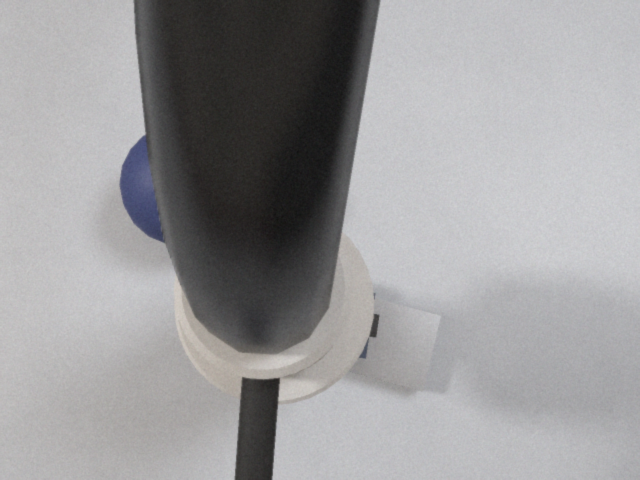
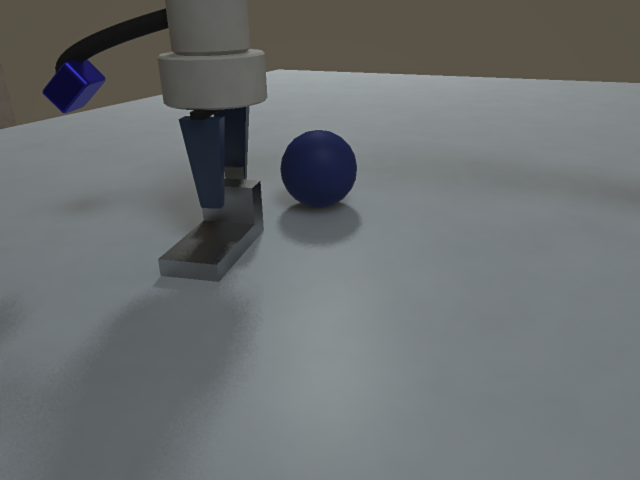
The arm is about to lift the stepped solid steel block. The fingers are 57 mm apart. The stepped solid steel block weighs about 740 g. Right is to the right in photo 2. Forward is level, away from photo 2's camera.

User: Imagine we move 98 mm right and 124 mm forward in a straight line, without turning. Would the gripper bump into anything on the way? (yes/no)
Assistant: yes
